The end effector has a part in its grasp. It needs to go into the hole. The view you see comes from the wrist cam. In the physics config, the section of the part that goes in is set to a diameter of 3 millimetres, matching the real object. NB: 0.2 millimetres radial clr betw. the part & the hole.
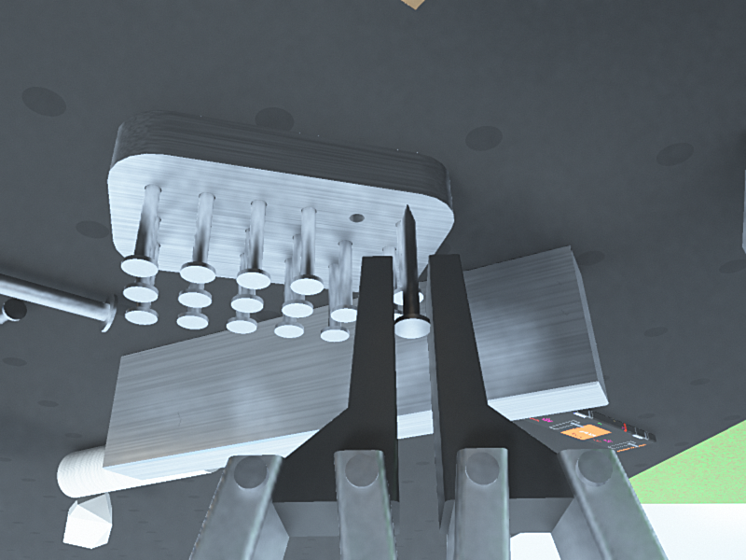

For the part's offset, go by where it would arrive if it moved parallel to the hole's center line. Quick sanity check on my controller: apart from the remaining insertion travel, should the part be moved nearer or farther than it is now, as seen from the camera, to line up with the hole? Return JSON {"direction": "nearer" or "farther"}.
{"direction": "farther"}

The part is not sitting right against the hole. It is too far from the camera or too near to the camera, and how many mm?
Too near to the camera, by 13.7 mm.

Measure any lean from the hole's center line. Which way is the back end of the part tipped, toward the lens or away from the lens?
Toward the lens

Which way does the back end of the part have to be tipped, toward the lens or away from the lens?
Away from the lens

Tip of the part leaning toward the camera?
No

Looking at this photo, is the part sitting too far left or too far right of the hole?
It's sitting too far right.

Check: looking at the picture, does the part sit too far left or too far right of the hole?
Too far right
